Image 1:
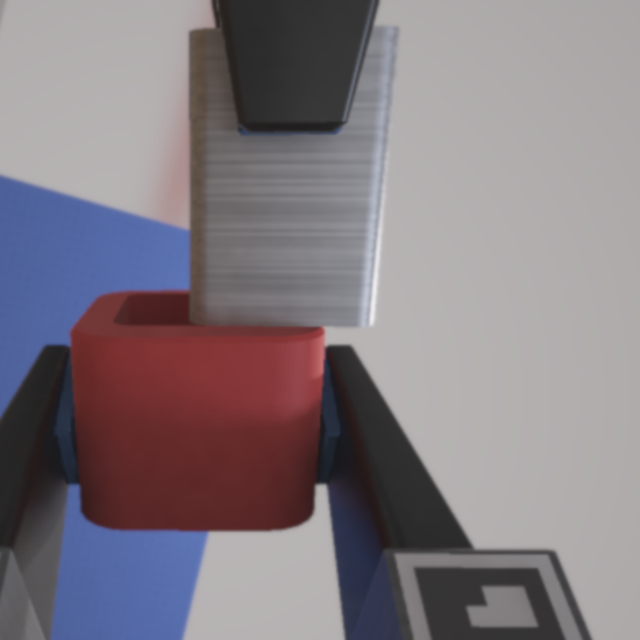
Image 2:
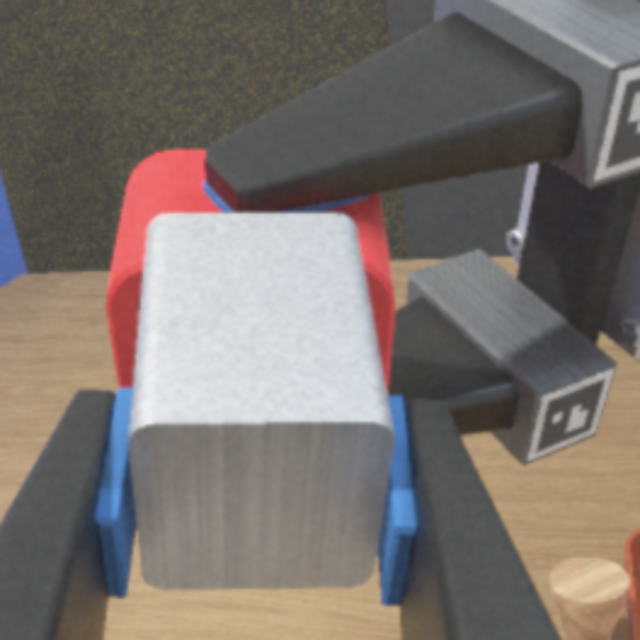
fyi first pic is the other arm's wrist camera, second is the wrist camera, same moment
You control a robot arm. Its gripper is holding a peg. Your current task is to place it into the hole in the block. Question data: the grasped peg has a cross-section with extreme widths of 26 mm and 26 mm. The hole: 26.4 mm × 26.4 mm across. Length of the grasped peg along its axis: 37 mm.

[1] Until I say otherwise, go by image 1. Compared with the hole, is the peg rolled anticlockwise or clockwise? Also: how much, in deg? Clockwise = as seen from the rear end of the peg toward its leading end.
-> 2.5° clockwise

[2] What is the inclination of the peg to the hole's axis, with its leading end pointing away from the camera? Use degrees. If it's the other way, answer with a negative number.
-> 2.3

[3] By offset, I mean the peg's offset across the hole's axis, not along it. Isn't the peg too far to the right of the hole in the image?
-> Yes

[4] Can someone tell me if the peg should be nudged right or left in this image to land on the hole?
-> It should be nudged left.

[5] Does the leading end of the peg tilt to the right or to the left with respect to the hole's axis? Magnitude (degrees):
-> 0.2° left

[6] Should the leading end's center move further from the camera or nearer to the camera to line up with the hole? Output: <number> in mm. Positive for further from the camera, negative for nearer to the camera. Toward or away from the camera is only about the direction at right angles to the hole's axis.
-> 1.1

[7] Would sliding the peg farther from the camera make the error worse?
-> No

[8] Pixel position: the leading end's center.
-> (275, 305)

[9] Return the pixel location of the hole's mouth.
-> (203, 307)

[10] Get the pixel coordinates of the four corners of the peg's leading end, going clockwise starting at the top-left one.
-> (197, 287), (346, 288), (376, 327), (188, 325)

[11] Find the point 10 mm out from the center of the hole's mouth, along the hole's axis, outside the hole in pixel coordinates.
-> (203, 243)

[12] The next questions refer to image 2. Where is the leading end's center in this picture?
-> (251, 301)

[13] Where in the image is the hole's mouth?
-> (241, 365)

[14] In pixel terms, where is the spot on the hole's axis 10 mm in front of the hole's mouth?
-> (239, 414)

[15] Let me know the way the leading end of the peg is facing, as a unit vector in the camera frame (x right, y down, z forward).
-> [-0.03, -0.71, 0.70]

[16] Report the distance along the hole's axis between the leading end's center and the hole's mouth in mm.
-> 0.7 mm

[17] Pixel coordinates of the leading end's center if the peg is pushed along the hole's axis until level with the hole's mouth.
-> (251, 298)

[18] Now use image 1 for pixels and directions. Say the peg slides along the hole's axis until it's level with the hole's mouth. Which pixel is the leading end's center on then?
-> (275, 309)
